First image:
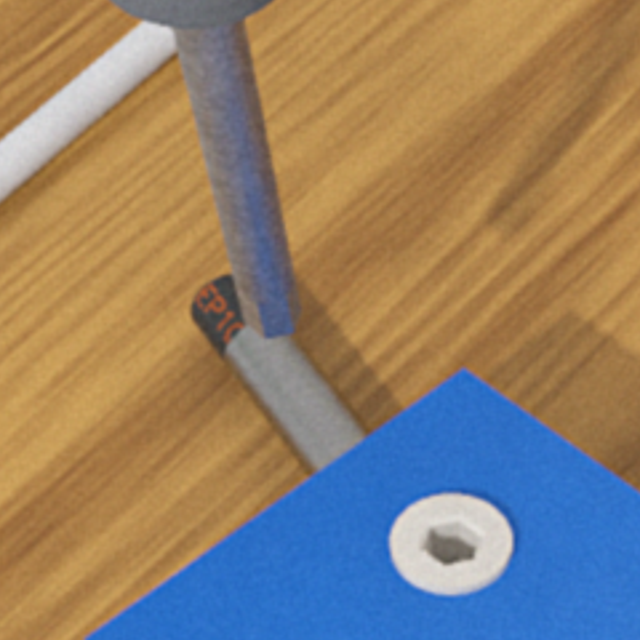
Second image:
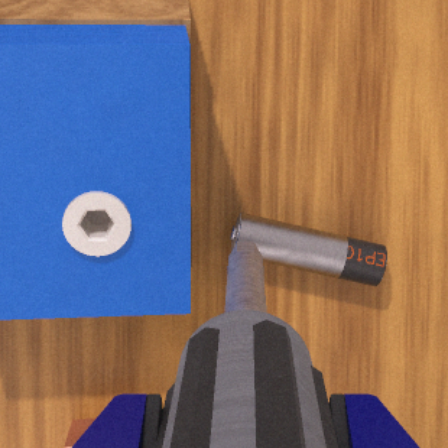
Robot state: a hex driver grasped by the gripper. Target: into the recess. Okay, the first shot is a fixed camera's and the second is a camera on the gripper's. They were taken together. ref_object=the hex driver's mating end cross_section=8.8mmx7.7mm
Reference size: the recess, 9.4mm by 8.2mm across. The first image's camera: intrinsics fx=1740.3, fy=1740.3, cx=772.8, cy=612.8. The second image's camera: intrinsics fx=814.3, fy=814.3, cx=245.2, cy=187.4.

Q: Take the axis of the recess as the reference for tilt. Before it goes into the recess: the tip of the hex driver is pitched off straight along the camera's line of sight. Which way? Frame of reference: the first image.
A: Away from the lens
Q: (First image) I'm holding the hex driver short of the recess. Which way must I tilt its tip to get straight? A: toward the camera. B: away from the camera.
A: A
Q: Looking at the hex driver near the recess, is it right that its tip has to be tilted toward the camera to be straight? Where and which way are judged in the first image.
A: Yes
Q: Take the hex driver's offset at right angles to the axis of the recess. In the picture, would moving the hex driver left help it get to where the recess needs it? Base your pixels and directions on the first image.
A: No
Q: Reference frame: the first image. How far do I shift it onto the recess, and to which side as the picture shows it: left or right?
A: 24.3 mm to the right
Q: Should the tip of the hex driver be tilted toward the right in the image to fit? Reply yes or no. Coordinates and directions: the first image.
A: no
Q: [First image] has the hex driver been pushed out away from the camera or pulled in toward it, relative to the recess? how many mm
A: pushed out away from the camera, 31.1 mm
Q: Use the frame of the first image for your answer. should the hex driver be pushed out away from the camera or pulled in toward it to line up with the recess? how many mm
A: pulled in toward the camera, 31.1 mm
